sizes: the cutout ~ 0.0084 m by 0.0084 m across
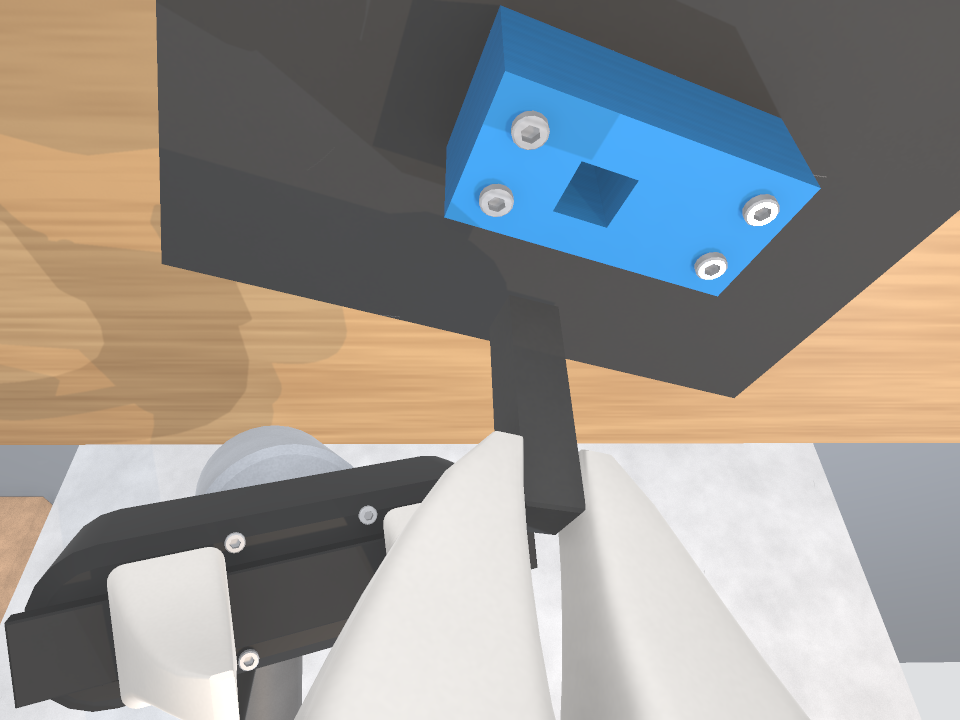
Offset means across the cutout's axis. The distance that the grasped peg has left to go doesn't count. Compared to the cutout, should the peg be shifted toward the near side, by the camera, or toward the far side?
Toward the near side, 19 mm.
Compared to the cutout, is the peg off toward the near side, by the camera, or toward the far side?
Toward the far side, 19 mm.
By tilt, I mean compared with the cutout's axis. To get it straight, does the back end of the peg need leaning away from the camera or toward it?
Toward the camera
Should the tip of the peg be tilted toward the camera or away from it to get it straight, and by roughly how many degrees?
Away from the camera, 2°
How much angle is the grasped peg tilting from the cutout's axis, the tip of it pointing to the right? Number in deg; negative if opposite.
-1
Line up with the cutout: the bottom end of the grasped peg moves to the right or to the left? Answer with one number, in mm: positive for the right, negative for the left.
12
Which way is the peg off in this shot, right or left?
It's off to the left.
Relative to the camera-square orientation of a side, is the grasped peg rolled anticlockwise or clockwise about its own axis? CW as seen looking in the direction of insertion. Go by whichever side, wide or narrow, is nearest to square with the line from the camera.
Clockwise
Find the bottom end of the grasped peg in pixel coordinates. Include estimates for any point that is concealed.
[523, 315]
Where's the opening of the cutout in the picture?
[594, 196]
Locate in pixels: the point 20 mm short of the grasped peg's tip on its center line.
[533, 425]
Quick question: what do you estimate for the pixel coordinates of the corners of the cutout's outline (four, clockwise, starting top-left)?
[581, 161], [638, 180], [606, 227], [552, 211]
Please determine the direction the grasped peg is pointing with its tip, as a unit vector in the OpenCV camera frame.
[-0.03, -0.80, 0.60]
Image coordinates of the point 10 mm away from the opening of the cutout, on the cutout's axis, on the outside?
[605, 246]
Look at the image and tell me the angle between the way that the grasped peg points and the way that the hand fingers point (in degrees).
3 deg
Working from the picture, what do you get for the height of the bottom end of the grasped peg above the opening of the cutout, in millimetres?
2 mm
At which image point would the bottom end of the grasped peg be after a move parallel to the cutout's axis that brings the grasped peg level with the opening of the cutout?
[522, 304]
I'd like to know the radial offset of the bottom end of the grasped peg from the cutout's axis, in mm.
23 mm
